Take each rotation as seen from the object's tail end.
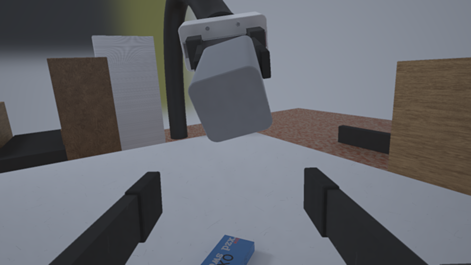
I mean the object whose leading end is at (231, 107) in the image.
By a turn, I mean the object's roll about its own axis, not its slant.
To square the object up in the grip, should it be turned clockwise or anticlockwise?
Anticlockwise
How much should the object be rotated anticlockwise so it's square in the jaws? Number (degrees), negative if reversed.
11
